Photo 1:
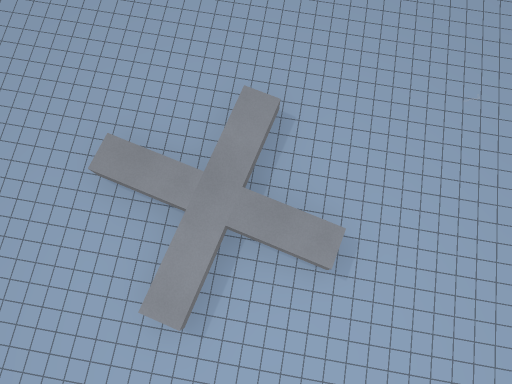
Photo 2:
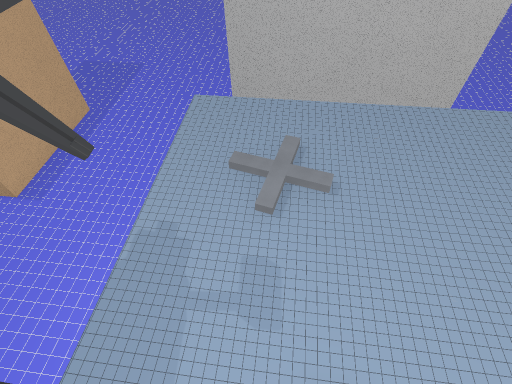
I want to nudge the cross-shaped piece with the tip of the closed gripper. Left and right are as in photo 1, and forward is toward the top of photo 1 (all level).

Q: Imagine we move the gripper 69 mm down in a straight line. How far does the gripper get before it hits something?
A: All the way
